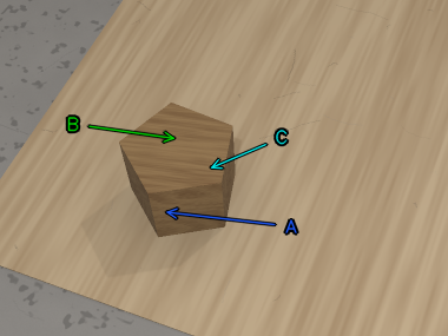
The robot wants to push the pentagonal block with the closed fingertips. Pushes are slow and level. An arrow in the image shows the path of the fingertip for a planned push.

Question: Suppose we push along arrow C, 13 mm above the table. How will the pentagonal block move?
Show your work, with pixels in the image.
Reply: The push goes from [266, 144] to [211, 167].
In the image, it goes mostly left.
The center of mass is at [182, 172]. Projected to the push's height, it's at [183, 179].
The push's line passes through the center of mass.
Pushing left, through the center of mass, slides it with almost no turn.
Answer: It slides along with almost no turn.
